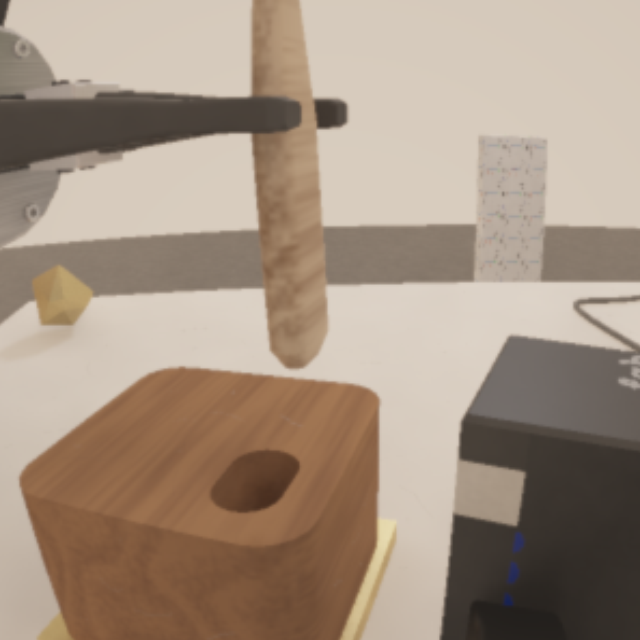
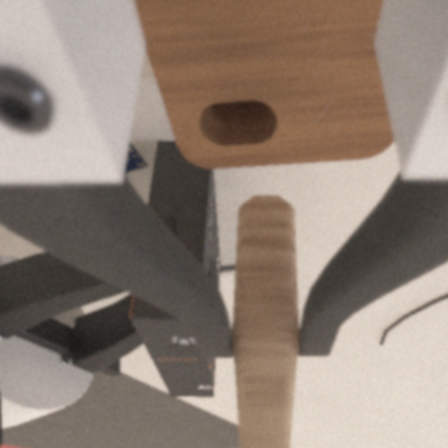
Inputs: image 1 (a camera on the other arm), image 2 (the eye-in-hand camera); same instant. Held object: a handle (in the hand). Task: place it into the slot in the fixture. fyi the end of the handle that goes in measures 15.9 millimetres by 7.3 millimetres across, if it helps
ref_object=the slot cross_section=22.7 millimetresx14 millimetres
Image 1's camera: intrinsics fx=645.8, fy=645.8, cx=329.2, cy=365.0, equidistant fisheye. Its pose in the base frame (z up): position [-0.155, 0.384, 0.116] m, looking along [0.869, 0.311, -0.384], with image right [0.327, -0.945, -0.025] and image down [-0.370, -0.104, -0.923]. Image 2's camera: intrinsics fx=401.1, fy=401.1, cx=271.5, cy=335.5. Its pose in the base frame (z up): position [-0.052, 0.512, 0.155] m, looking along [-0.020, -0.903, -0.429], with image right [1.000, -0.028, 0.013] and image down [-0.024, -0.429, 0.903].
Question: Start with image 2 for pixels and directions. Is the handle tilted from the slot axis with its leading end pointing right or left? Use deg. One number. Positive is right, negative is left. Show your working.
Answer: Leading end at (266, 201)
50 mm back along its center line: (265, 364)
If it were straight, that would be at (268, 366)
The difference has a component of 3.0 px left
At about 4.4 px/mm, that's 3.0 / 4.4 = 0.7 mm
Its rear end leans asin(0.7 / 50) = 1° that way, so its leading end points right
Answer: 1
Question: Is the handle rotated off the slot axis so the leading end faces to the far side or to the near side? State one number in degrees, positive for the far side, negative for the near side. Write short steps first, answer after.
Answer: If it were straight, the handle would be seen about 46° from end-on
It's seen about 44° from end-on
Its rear end leans 46 - 44 = 2° to the near side, so its leading end points to the far side
Answer: 2
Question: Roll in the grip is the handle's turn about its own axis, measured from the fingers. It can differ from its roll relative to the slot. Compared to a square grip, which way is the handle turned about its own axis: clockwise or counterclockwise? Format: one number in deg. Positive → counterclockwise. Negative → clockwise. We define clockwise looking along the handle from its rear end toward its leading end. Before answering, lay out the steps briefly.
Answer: Across its leading end, its midline runs from (249, 201) to (283, 201)
Square in the fingers, that would run from (249, 201) to (283, 201)
So it's rolled about 0°
Answer: 0
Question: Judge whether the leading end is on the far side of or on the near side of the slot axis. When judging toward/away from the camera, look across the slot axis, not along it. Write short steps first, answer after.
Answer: Image 2: leading end at (266, 201), slot at (238, 124)
Image 1: leading end at (301, 359), slot at (256, 478)
Let g be the gap along the axis, d the offset away from image 2's camera, and s the offset to the right in image 2
s ≈ 8.3 mm
In image 2 it looks 18.6 mm out along the axis: 0.6 g + 0.8 d - 0.04 s = 18.6
In image 1 it looks 20.8 mm out along the axis: 0.85 g - 0.29 d + 0.45 s = 20.8
Solving: g = 22.4 mm, d = 6.9 mm
Answer: far side
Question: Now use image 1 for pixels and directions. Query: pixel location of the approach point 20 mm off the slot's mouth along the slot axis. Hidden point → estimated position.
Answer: (247, 383)
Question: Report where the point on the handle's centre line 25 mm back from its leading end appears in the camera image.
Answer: (291, 223)
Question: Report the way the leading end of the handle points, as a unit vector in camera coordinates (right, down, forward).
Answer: [0.06, 0.92, 0.38]
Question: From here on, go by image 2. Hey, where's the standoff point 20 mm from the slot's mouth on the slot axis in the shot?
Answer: (236, 174)
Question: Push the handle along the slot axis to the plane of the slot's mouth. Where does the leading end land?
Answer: (266, 145)
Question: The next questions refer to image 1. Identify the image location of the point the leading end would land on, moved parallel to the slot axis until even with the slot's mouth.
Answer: (306, 465)
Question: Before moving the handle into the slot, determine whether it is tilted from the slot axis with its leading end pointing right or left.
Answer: right
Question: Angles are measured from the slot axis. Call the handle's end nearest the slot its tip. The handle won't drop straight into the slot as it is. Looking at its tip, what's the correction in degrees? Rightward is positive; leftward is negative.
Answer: -2°
